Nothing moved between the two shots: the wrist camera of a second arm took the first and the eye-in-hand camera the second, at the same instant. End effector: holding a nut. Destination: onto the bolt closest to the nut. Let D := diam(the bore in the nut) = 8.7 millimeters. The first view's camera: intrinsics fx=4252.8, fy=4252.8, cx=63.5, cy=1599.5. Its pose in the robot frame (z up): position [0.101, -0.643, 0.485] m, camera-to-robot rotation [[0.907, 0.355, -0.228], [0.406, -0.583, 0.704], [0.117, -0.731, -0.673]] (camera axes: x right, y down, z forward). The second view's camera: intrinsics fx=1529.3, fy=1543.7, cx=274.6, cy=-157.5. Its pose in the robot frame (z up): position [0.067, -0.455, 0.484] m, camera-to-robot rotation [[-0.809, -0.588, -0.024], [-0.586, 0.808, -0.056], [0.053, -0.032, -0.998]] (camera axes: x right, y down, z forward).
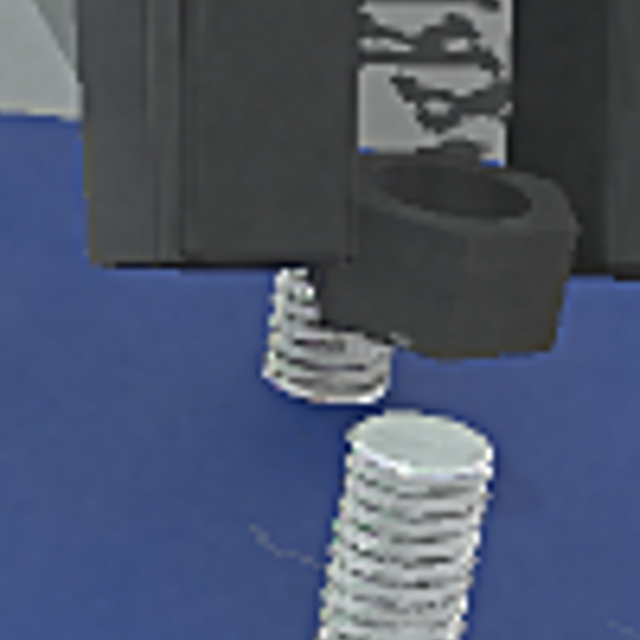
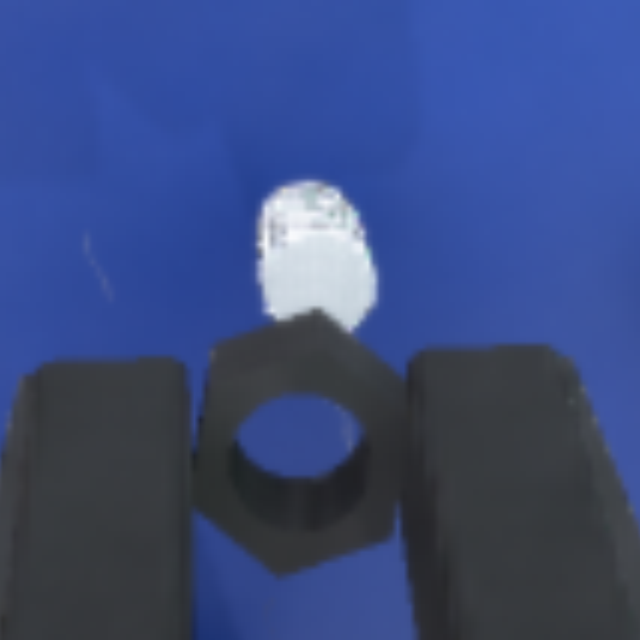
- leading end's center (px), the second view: (298, 413)
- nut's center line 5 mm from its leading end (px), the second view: (300, 449)
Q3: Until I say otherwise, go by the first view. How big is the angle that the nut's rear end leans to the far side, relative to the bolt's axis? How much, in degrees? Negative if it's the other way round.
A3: +2.5
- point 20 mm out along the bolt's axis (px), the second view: (343, 408)
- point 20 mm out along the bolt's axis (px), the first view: (488, 65)
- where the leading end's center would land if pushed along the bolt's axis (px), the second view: (295, 388)
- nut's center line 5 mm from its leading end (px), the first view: (445, 224)
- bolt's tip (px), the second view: (319, 286)
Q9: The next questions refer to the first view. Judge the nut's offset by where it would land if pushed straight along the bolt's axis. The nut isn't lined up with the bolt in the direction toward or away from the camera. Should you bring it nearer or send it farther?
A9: Nearer
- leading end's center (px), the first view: (427, 315)
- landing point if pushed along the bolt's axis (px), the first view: (415, 388)
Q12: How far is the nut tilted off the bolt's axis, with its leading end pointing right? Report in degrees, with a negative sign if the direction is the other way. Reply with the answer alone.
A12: -1.1
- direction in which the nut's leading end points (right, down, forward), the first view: [-0.14, 0.80, 0.58]
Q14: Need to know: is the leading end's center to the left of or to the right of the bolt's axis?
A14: left
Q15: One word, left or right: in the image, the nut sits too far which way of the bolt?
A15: left
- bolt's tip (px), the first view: (422, 441)
